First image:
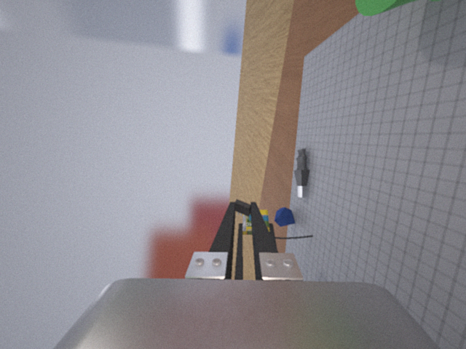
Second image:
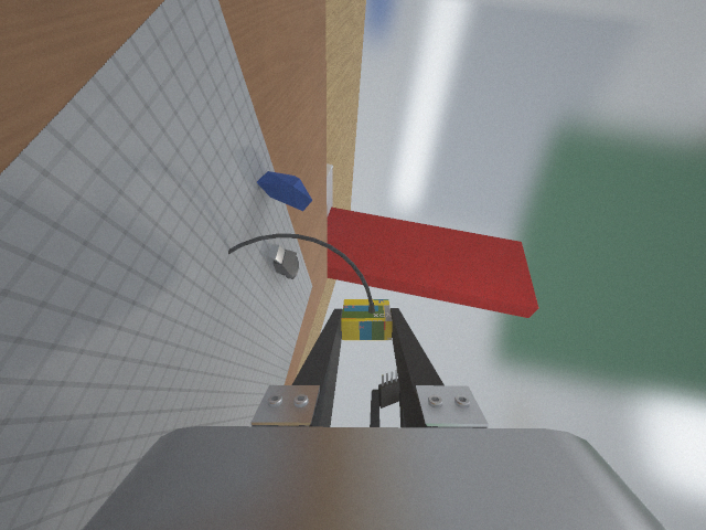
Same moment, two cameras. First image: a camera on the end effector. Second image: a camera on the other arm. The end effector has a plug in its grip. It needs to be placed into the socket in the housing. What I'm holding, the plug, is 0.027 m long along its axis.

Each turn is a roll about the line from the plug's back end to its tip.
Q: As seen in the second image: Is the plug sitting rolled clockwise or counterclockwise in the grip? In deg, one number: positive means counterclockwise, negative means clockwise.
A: 24

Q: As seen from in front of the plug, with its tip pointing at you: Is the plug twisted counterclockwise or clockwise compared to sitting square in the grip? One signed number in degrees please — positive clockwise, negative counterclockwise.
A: -24

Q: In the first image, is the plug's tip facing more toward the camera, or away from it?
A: Away
